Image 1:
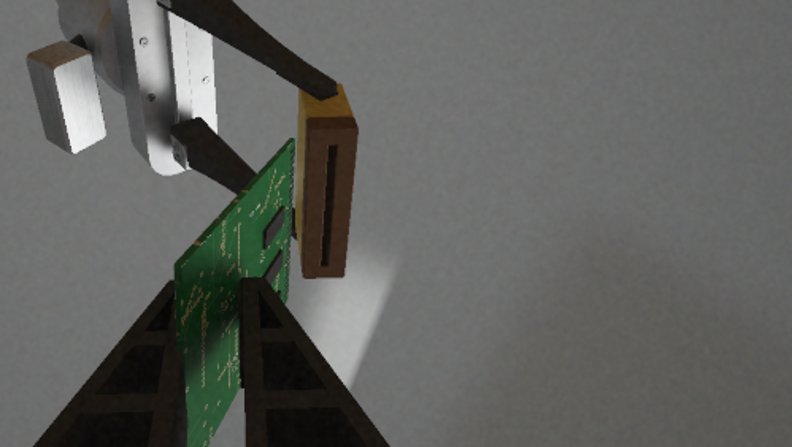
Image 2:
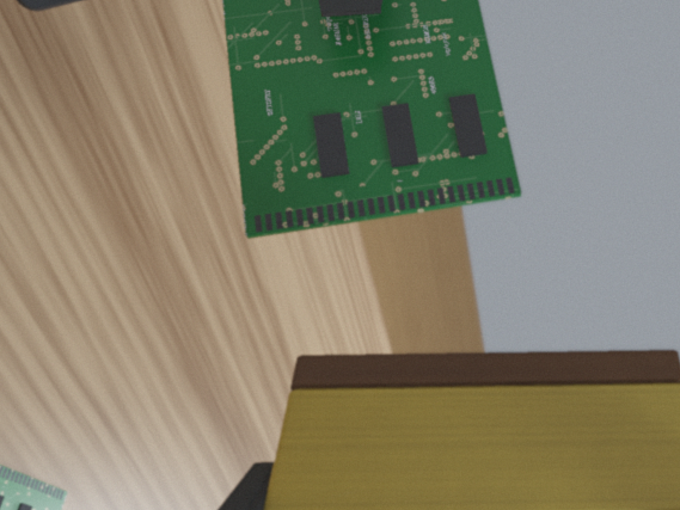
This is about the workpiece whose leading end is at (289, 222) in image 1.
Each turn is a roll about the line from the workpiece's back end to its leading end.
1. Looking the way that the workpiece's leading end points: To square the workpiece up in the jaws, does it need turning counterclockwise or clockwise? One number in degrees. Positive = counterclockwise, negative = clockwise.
2

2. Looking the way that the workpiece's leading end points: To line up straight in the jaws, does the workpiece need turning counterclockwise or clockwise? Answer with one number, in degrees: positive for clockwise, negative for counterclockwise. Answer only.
-2
